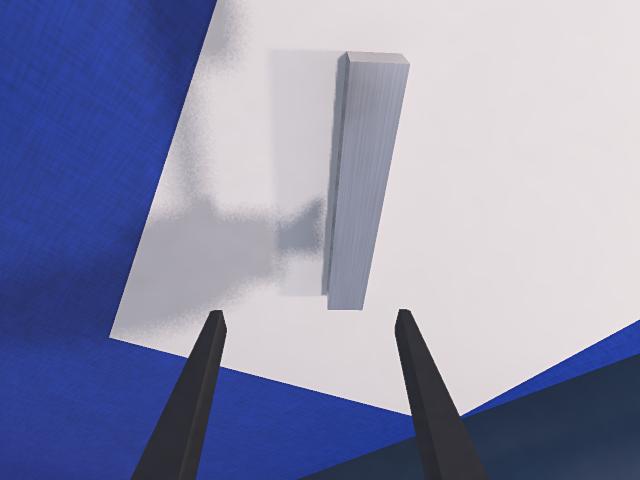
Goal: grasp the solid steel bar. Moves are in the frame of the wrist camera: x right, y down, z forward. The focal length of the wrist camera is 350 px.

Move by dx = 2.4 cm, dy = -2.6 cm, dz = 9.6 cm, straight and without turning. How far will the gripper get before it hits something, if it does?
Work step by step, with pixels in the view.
Path of the gripper's tip: (311, 319) to (353, 243)
Height above the table: 11.0 cm to 2.0 cm
Nothing is in the way.
Answer: All the way
